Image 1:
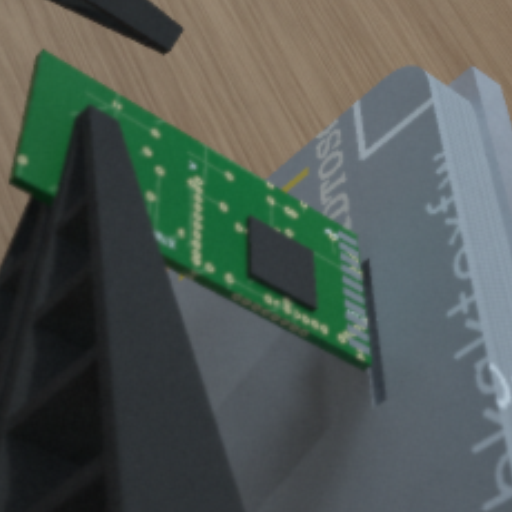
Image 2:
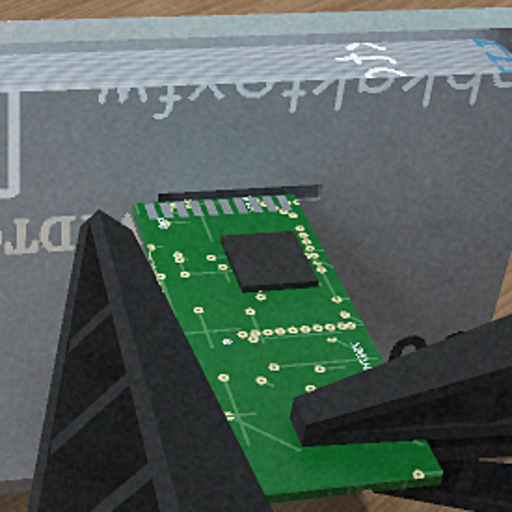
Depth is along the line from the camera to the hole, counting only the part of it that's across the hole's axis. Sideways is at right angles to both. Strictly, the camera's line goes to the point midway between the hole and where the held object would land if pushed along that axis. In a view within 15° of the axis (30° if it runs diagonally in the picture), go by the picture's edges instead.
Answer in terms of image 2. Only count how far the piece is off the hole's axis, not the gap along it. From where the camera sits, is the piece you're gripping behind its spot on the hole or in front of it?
In front
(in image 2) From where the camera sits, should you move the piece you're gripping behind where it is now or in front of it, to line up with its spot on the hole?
Behind
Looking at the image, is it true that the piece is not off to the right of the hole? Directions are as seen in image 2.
Yes
